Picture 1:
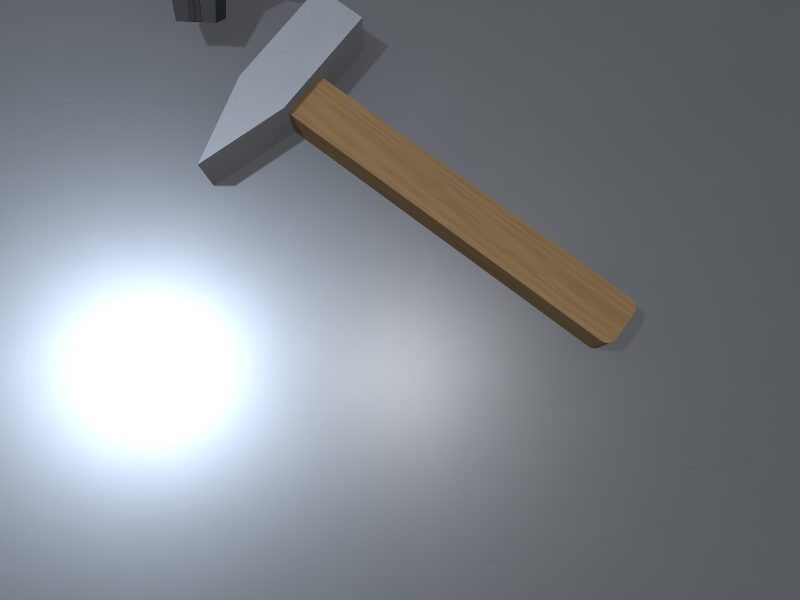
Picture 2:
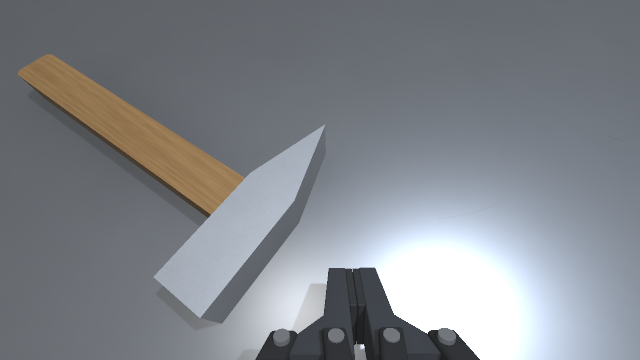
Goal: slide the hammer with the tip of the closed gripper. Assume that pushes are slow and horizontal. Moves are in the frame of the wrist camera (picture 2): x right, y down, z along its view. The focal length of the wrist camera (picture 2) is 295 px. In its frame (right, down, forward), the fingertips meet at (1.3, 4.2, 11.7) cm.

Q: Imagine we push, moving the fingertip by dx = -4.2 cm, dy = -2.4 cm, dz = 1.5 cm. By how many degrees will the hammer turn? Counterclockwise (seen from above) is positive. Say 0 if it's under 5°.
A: 0

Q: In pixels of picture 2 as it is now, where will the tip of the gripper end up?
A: (254, 221)
